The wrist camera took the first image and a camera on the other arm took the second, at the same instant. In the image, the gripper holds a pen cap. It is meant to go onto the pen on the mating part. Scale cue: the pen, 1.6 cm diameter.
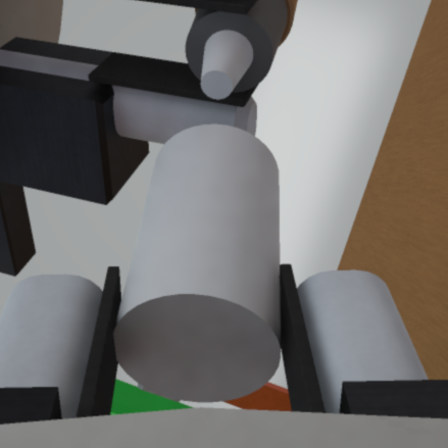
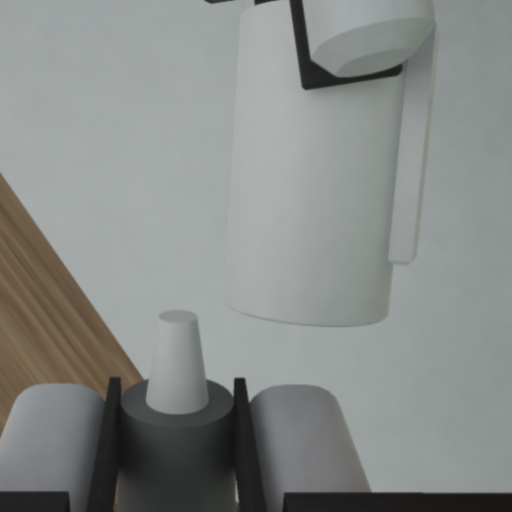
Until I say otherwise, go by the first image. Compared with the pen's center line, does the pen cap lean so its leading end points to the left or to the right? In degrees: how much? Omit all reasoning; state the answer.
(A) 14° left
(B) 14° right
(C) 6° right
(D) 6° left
D
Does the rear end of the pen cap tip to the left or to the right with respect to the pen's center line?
right
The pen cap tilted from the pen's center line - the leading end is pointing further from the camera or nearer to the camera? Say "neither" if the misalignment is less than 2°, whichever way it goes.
neither
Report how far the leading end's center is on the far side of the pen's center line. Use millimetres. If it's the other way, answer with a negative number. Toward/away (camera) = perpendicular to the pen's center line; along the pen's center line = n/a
14.8
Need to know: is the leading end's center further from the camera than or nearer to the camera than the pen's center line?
further
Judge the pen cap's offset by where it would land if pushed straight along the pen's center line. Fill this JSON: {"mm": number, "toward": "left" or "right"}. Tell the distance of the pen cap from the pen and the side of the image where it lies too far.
{"mm": 4.4, "toward": "right"}
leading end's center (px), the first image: [216, 175]
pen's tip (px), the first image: [216, 85]
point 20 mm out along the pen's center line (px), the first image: [187, 160]
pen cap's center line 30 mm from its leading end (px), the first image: [198, 326]
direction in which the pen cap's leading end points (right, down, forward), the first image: [0.07, -0.58, 0.81]
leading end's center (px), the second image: [304, 307]
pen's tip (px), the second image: [177, 316]
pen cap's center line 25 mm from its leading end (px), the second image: [320, 97]
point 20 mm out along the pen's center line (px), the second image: [179, 150]
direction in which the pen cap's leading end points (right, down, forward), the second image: [-0.05, 0.99, 0.15]
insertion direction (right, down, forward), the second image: [-0.01, 0.97, 0.26]
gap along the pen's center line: 1.2 mm
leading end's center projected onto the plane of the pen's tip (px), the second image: [303, 316]
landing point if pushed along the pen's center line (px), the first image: [217, 170]
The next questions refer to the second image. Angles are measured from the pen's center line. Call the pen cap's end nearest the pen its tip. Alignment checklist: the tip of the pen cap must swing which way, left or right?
right
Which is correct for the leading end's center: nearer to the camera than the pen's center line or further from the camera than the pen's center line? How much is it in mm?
further, 1.8 mm
